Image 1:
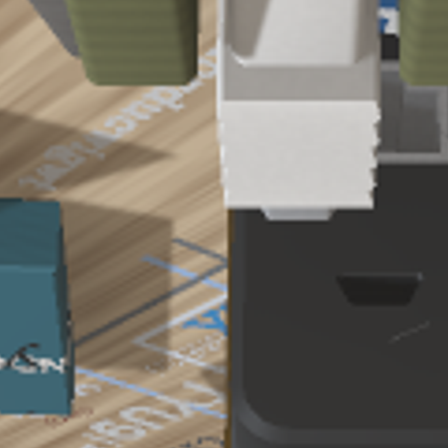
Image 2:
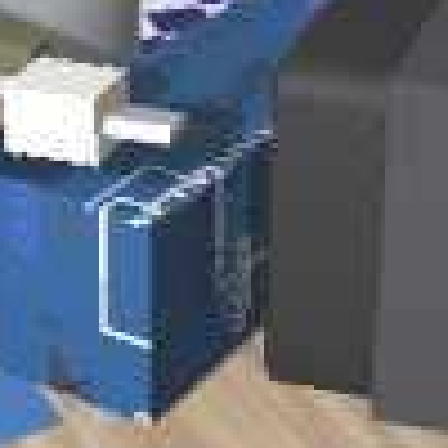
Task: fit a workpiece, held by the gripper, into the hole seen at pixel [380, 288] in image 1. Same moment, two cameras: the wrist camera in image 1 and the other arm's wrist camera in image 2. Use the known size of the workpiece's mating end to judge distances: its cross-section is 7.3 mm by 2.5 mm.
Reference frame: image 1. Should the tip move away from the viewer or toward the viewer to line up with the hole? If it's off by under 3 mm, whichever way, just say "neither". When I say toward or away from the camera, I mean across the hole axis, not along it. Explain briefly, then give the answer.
Image 1: tip at (298, 207), hole at (380, 288)
Image 2: tip at (178, 127), hole at (296, 121)
Let g be the gap along the axis, d the offset away from image 1's camera, and s the offset to the right in image 1
s ≈ -7.5 mm
In image 1 it looks 6.0 mm out along the axis: 0.44 g + 0.9 d + 0.05 s = 6.0
In image 2 it looks 16.6 mm out along the axis: 0.97 g - 0.13 d - 0.22 s = 16.6
Solving: g = 15.4 mm, d = -0.4 mm
So: neither

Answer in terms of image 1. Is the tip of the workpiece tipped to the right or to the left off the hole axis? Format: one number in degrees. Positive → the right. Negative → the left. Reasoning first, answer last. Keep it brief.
Tip at (298, 207)
20 mm back along its center line: (298, 73)
If it were straight, that would be at (298, 72)
The difference has a component of 0.0 px to the right
At about 13.87 px/mm, that's 0.0 / 13.87 = 0.0 mm
Its tail end leans asin(0.0 / 20) = 0° that way
So: 0
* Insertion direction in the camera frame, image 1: [0.00, 0.31, 0.95]
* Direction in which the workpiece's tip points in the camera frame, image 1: [0.00, 0.30, 0.95]
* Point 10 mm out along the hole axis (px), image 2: (231, 111)
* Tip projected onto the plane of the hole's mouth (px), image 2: (280, 143)
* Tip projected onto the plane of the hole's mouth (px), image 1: (298, 288)

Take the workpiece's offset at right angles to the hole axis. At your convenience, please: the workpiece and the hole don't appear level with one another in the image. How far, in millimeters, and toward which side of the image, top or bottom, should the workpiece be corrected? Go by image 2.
Toward the top, 3.5 mm

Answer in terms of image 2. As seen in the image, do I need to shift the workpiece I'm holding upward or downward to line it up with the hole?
upward
